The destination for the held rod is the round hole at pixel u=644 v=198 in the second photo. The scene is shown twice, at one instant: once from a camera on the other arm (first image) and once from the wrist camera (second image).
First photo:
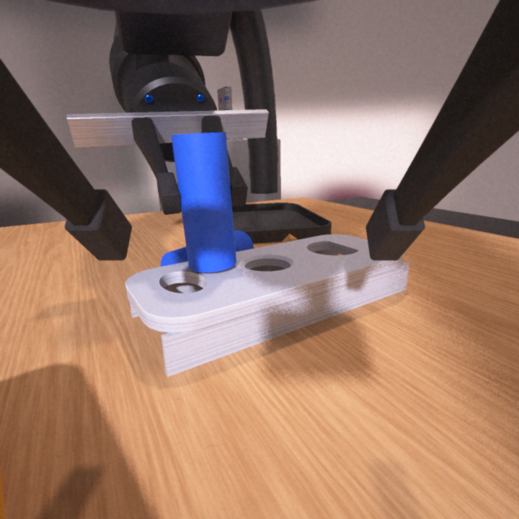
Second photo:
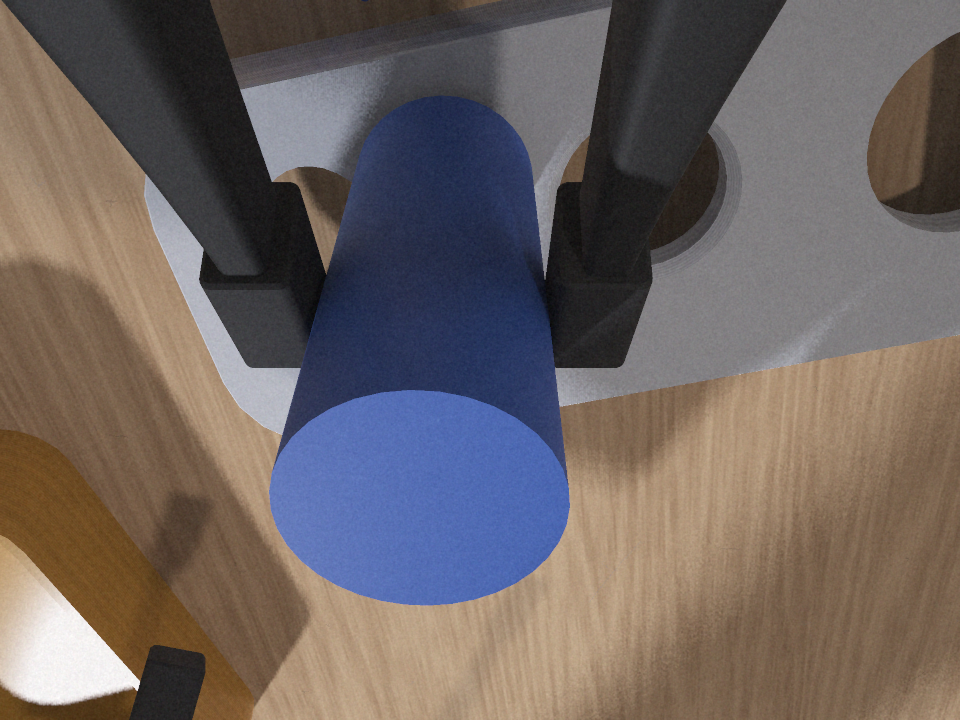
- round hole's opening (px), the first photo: [267, 262]
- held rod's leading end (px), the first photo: [212, 263]
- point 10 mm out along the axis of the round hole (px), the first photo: [267, 246]
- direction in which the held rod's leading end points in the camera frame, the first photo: [0.05, 0.94, 0.33]
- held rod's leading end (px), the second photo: [444, 181]
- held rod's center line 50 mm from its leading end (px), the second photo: [431, 365]
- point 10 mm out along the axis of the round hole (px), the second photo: [657, 225]
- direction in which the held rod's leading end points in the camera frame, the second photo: [0.00, -0.59, 0.81]
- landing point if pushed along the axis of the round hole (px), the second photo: [444, 175]
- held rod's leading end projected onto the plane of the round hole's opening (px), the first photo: [213, 267]

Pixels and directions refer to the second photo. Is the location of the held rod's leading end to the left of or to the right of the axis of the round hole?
left

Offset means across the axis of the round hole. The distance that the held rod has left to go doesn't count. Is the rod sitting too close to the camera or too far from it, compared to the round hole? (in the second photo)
Too close

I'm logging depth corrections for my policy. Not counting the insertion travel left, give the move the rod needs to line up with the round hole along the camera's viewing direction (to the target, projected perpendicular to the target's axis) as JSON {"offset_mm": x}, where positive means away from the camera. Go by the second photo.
{"offset_mm": 13.3}

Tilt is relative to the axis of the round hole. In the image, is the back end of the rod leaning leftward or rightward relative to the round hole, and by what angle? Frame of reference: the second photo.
Leftward, 2°

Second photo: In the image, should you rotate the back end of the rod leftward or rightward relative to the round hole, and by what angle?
Rightward, 2°

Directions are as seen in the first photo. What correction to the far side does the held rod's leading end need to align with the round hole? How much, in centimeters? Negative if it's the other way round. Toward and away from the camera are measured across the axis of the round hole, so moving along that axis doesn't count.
0.54

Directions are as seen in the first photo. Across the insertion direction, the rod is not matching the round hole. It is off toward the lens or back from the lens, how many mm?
Toward the lens, 5.4 mm.
